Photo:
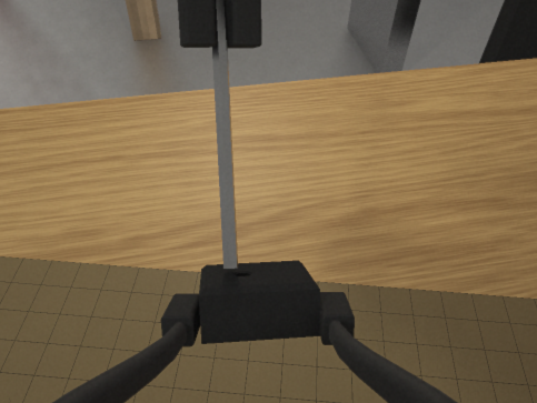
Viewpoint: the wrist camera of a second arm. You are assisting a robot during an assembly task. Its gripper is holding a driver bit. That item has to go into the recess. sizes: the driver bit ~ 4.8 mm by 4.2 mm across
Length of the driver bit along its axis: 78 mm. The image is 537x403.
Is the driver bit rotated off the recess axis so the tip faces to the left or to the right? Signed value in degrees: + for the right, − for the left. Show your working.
Tip at [231, 268]
50 mm back along its center line: [222, 101]
If it were straight, that would be at [223, 98]
The difference has a component of 1.6 px to the left
At about 3.48 px/mm, that's 1.6 / 3.48 = 0.5 mm
Its tail end leans asin(0.5 / 50) = 1° that way, so its tip points to the right
Answer: 1
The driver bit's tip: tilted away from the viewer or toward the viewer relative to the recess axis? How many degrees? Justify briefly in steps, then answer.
If it were straight, the driver bit would be seen about 74° from end-on
It's seen about 81° from end-on
Its tail end leans 81 - 74 = 7° away from the viewer, so its tip points toward the viewer
Answer: 7° toward
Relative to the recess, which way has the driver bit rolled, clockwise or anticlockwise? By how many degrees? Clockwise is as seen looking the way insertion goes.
Can't tell exactly from this view: probably between 8° clockwise and 25° anticlockwise. I'd look again from closer, or from another side.
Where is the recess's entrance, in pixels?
[242, 273]
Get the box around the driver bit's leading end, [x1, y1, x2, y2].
[223, 267, 238, 269]
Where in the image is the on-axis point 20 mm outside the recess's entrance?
[240, 208]
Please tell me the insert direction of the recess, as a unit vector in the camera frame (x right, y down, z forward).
[0.02, 0.97, 0.22]
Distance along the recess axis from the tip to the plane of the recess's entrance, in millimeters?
1.5 mm
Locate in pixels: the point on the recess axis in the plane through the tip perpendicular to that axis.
[242, 268]
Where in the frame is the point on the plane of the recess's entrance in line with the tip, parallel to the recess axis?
[231, 273]
